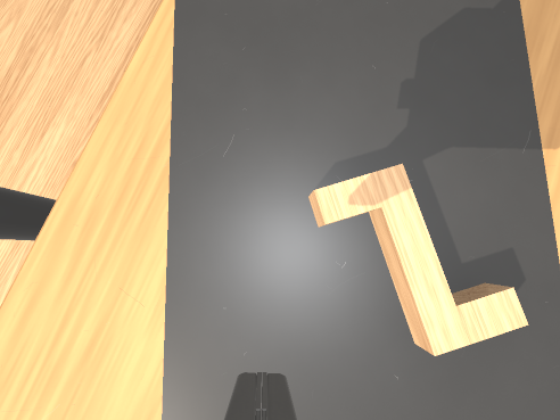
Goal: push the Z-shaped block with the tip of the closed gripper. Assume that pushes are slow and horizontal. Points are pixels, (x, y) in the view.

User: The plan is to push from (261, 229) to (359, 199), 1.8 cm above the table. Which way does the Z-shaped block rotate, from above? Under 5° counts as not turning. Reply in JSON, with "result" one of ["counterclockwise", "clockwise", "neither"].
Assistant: {"result": "clockwise"}
